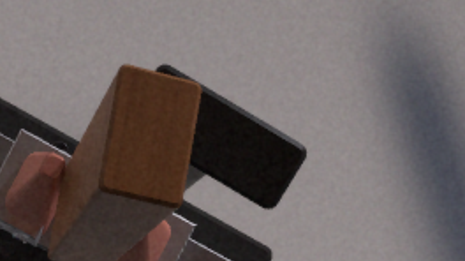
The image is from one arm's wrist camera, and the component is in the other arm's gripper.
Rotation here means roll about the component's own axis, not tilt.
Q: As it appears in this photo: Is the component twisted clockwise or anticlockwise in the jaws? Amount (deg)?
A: 17.5° anticlockwise

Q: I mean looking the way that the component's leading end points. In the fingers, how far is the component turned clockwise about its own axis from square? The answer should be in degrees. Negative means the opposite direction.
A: 17.5
